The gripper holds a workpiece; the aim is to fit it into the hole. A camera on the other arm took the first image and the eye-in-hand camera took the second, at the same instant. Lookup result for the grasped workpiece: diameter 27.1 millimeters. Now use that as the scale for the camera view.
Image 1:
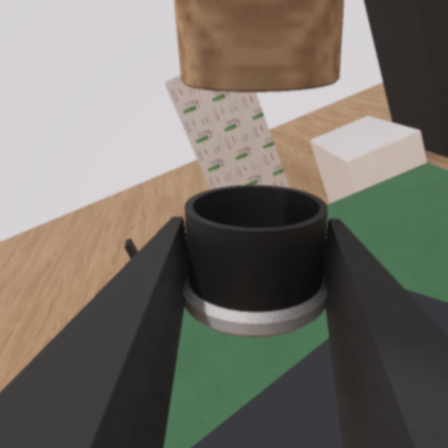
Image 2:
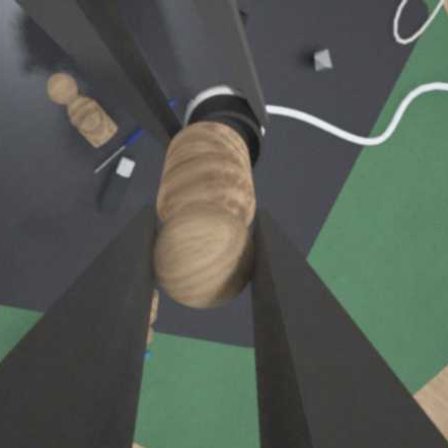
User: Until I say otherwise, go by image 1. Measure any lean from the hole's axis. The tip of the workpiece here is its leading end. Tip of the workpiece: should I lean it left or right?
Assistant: Left.
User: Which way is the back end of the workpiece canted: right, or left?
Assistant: It's canted left.
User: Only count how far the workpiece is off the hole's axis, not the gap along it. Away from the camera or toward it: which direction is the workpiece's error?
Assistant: Toward the camera.
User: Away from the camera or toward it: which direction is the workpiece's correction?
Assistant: Away from the camera.
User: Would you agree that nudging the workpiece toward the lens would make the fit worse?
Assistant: Yes
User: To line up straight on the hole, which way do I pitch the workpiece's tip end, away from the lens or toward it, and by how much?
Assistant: Toward the lens, 3°
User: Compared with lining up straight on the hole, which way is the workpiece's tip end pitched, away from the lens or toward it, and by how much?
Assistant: Away from the lens, 3°
